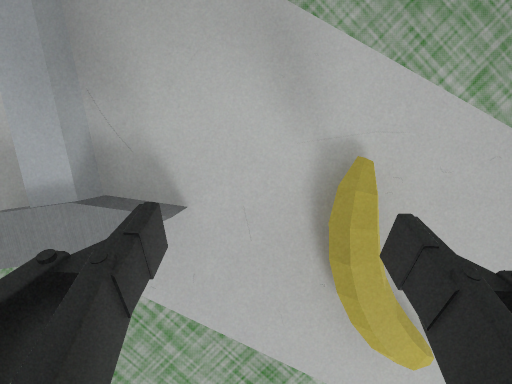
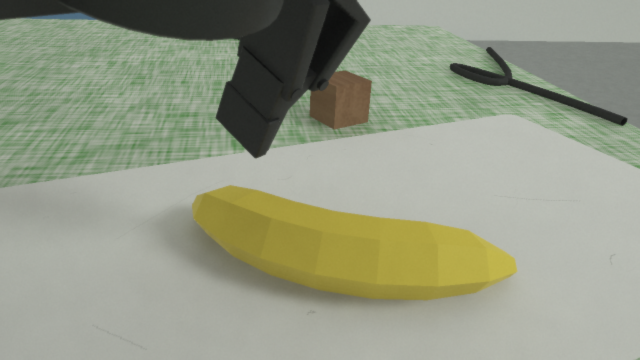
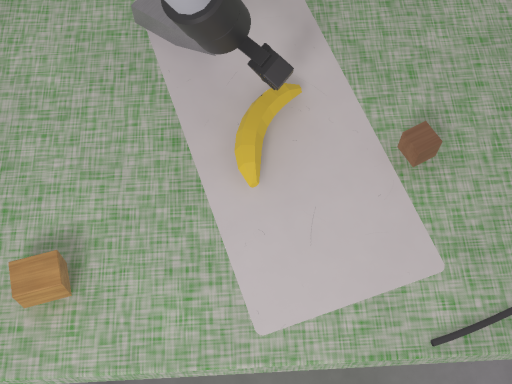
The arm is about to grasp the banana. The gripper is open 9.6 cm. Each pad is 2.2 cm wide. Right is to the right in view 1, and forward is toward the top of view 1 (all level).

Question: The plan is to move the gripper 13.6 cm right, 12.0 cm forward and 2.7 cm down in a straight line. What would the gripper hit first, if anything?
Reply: Nothing
